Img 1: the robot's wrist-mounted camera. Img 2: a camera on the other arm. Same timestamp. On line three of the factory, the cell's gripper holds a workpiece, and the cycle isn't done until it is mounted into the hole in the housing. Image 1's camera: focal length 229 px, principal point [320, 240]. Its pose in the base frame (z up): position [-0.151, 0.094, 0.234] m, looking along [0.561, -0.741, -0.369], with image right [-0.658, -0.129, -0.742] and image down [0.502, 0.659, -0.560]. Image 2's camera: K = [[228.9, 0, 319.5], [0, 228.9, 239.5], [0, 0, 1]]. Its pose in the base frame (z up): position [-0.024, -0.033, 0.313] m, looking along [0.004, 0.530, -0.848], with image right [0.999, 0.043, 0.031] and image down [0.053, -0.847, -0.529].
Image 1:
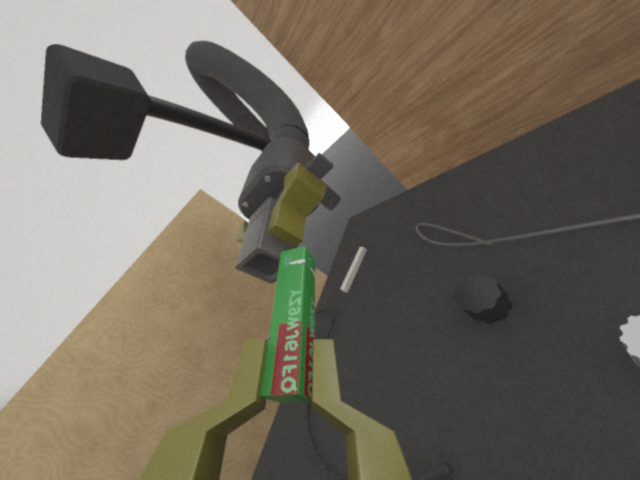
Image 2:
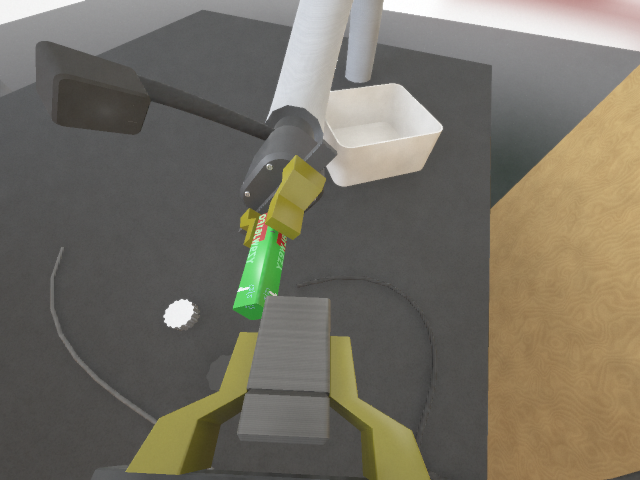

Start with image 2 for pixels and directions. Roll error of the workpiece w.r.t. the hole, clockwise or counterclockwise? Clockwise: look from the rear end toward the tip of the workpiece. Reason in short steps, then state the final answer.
Across its tip, its midline runs from [241, 314] to [266, 309]
Matched to the hole, that would run from [238, 311] to [269, 312]
So it's rolled about 27° clockwise
=> Clockwise
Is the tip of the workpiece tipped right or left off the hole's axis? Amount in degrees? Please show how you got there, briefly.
Tip at [253, 312]
50 mm back along its center line: [269, 242]
If it were straight, that would be at [270, 243]
The difference has a component of 0.9 px left
At about 1.48 px/mm, that's 0.9 / 1.48 = 0.6 mm
Its rear end leans asin(0.6 / 50) = 1° that way, so its tip points right
=> Right, 1°
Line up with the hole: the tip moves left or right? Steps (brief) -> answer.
Tip at [253, 312], hole at [299, 311]
Gap along the axis ≈ 1.8 mm
Pushed straight in, it lands at [253, 315]
Its miss has a component of 45.0 px left
Scale that way ≈ 1.93 px/mm
Offset = 45.0 / 1.93 = 23.3 mm
=> Right
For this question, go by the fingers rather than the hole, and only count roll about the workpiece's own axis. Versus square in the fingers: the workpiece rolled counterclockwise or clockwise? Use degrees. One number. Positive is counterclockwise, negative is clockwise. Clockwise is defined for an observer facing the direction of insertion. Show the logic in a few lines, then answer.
Across its tip, its midline runs from [241, 314] to [266, 309]
Square in the fingers, that would run from [246, 316] to [262, 307]
So it's rolled about 22° counterclockwise
=> 22
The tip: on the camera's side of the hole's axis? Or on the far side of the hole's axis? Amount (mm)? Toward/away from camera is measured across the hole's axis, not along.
Far side, 13.0 mm
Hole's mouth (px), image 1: [265, 267]
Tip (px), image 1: [298, 257]
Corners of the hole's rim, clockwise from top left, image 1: [244, 267], [260, 254], [286, 266], [269, 279]
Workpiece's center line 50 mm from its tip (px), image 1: [291, 340]
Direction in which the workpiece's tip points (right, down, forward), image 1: [0.00, -0.74, 0.68]
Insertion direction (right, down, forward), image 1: [0.00, -0.74, 0.67]
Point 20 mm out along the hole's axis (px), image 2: [302, 277]
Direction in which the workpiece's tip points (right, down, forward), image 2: [-0.03, 0.75, -0.66]
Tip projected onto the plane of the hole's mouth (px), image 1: [298, 255]
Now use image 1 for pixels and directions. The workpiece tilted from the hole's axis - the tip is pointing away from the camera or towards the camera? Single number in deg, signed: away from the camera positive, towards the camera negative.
1
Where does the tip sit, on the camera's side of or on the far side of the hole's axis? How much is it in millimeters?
Camera's side, 17.8 mm
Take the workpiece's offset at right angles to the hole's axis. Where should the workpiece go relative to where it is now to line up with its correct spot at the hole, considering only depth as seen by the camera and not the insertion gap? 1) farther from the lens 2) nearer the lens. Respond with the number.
1
